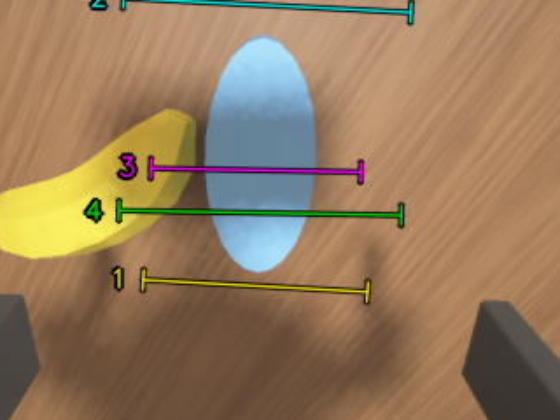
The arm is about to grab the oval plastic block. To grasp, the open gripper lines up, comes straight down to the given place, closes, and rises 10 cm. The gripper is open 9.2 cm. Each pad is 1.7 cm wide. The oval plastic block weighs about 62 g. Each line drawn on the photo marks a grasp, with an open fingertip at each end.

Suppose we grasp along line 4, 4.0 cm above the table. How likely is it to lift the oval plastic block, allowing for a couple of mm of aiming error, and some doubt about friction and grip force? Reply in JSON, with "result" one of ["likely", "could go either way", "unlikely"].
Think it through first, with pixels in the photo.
Open fingertips: (118, 210) and (401, 215)
Way in: clear.
Between the pads: nothing. They close 1.1 cm short of it.
Answer: {"result": "unlikely"}
